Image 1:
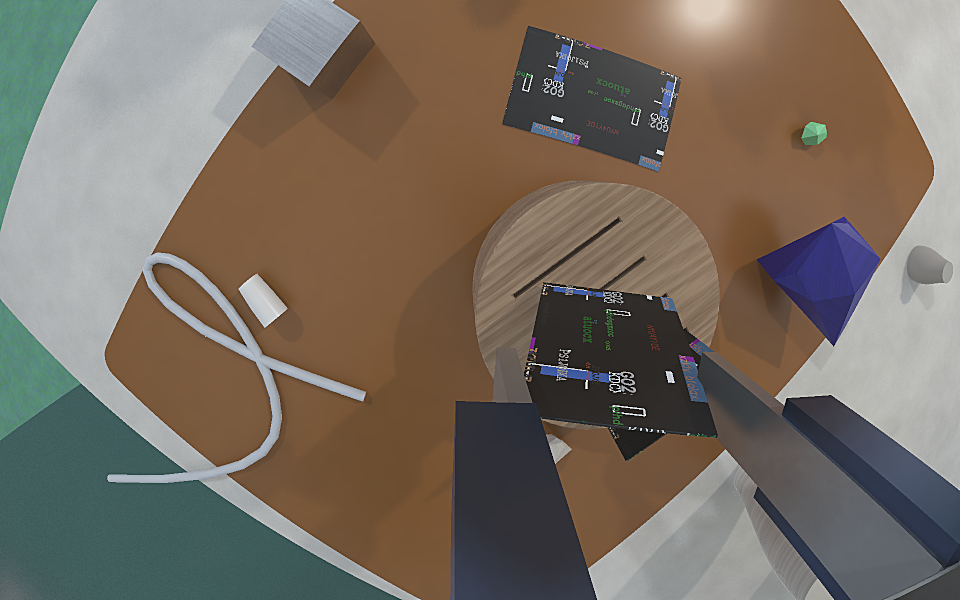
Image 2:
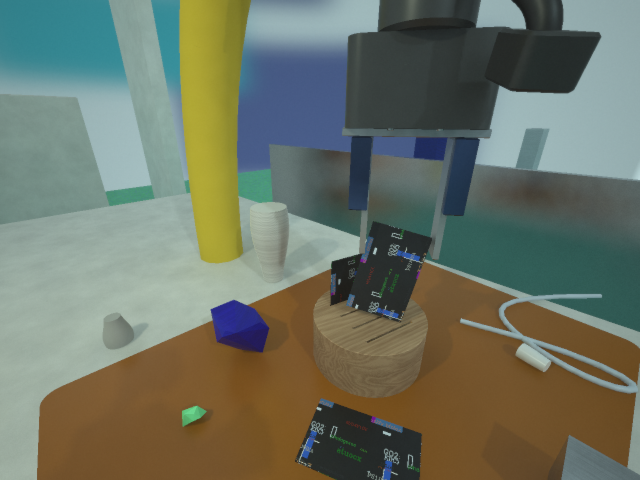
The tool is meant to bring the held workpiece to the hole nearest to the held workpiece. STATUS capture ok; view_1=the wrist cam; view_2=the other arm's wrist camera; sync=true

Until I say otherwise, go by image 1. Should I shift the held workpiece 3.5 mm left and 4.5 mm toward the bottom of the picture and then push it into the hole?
Not yet. Swing the held workpiece's tail end 14° right and 10° toward the top of the picture, pivoting on its tip. Turn it 40° counterclockwise, as seen from its tail end. Then make that move, and guide it straight in.
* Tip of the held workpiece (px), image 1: [608, 291]
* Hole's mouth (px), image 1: [593, 296]
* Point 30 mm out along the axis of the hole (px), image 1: [615, 316]
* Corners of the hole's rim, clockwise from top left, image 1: [541, 331], [642, 257], [645, 261], [543, 335]
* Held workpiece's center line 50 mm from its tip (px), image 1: [614, 354]
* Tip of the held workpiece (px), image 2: [373, 313]
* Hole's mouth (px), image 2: [375, 318]
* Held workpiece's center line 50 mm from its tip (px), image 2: [389, 266]
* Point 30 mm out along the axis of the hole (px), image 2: [378, 292]
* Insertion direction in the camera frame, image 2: [0.00, 0.92, 0.39]
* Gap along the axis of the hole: 8.9 mm
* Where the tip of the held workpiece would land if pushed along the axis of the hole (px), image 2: [372, 321]
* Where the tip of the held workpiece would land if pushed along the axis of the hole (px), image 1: [602, 286]
